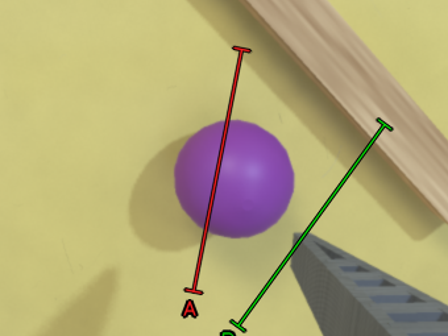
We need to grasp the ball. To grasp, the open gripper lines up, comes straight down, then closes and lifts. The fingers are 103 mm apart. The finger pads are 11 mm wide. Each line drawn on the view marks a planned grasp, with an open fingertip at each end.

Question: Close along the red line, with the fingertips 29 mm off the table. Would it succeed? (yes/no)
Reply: yes
